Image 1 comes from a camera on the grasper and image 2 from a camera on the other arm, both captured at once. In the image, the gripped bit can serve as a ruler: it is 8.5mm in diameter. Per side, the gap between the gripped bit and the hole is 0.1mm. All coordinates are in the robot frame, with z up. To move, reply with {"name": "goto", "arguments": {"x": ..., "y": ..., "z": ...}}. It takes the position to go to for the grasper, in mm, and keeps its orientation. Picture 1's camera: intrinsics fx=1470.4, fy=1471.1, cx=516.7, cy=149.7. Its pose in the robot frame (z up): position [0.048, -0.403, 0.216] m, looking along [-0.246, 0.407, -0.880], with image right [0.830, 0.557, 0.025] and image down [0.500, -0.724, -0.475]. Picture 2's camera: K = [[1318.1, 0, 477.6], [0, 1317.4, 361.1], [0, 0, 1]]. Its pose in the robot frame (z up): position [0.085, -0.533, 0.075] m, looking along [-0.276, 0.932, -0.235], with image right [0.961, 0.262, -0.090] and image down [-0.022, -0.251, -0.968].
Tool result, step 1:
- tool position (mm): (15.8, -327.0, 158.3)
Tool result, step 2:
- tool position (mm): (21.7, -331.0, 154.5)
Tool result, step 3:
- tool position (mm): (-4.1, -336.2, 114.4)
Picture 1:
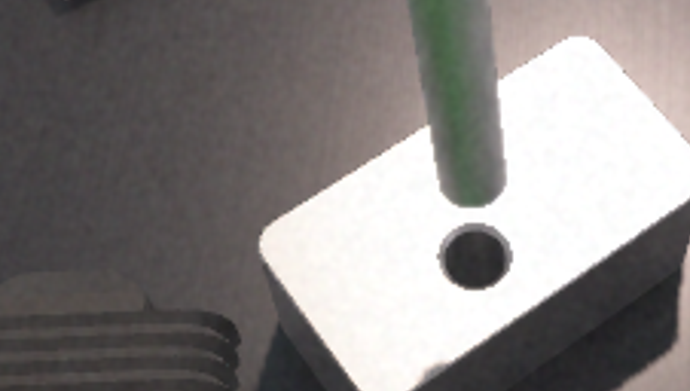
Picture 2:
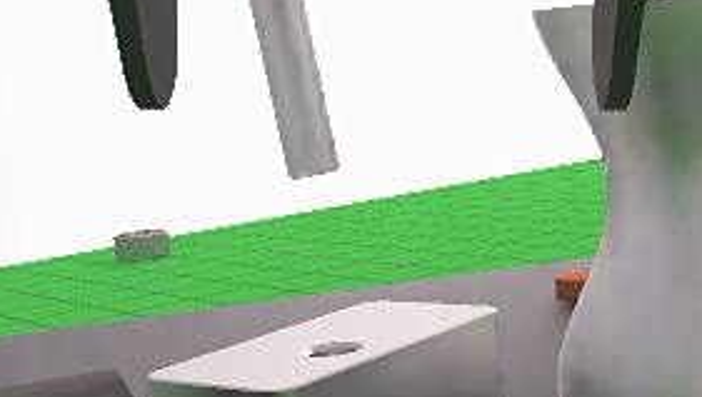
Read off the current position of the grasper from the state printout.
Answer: (-4.1, -336.2, 114.4)
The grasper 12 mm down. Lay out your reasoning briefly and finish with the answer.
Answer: Now at (-4.1, -336.2, 114.4)
Move by (0.0, 0.0, -12.0)
x: -4.1 + 0.0 = -4.1
y: -336.2 + 0.0 = -336.2
z: 114.4 - 12.0 = 102.4
Final answer: {"name": "goto", "arguments": {"x": -4.1, "y": -336.2, "z": 102.4}}
